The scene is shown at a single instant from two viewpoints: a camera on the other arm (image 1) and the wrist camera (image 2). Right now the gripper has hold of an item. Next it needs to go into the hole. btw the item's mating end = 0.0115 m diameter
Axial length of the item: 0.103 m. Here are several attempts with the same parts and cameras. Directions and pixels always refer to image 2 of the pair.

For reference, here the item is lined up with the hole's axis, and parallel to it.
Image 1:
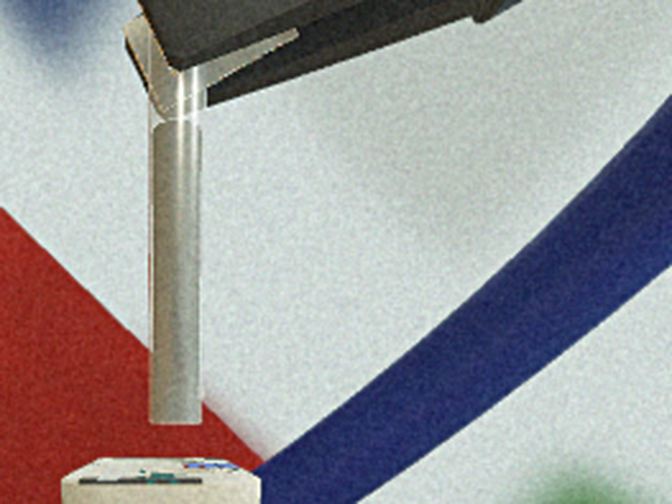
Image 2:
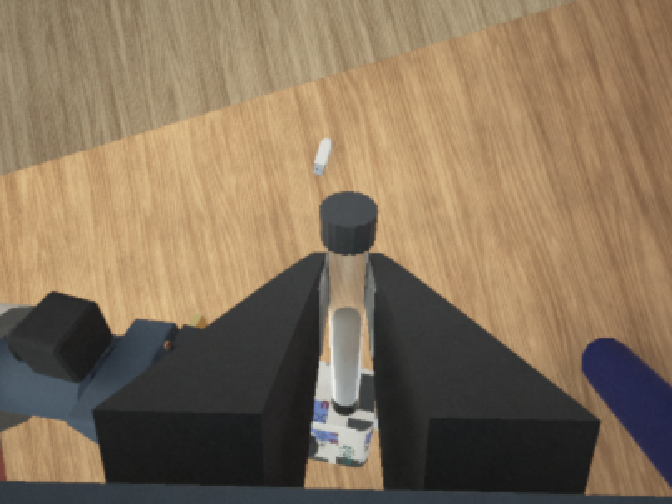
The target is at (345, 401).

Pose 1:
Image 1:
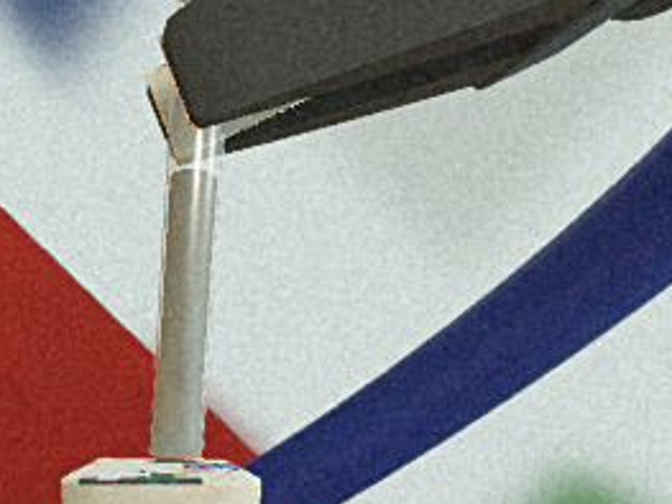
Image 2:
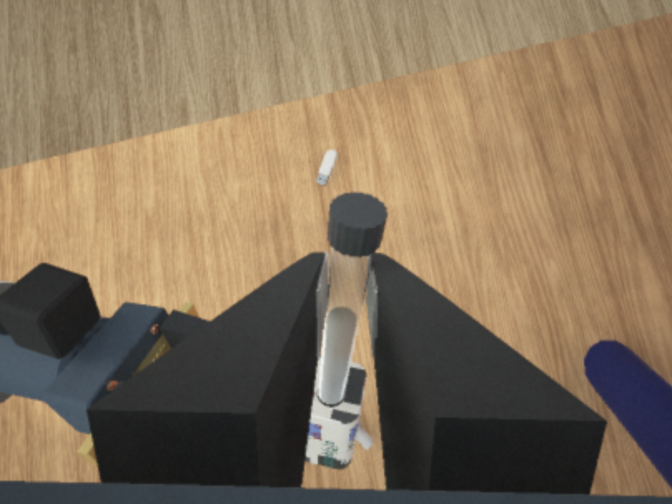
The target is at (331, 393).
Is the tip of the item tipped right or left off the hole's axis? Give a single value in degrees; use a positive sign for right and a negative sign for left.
-2
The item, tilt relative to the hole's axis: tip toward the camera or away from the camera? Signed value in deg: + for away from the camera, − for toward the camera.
4
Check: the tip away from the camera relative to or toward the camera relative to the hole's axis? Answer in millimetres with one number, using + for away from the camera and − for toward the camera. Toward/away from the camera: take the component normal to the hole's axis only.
0

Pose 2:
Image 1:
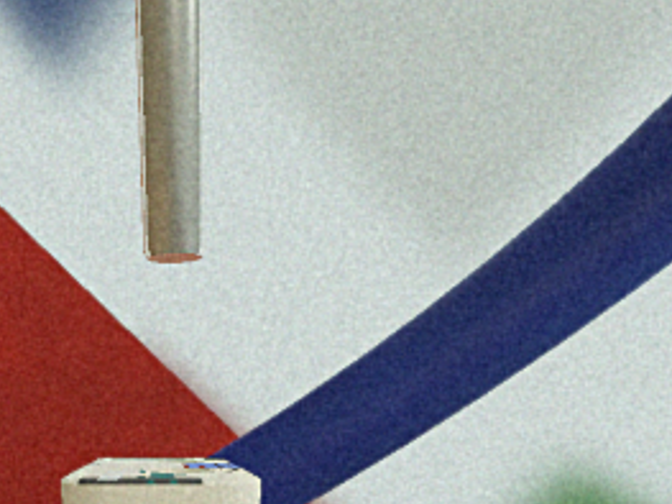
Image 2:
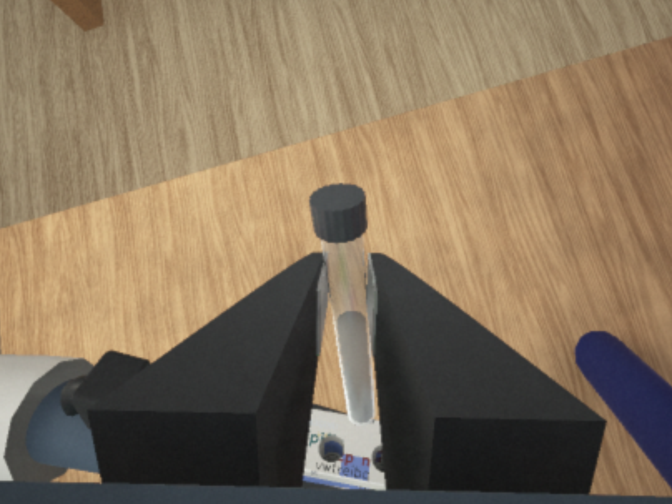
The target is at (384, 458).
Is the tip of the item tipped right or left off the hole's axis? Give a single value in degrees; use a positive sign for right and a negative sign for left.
6
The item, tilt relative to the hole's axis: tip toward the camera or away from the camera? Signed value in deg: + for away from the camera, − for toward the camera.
-2
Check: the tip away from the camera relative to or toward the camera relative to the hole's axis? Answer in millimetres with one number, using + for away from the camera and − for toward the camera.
0
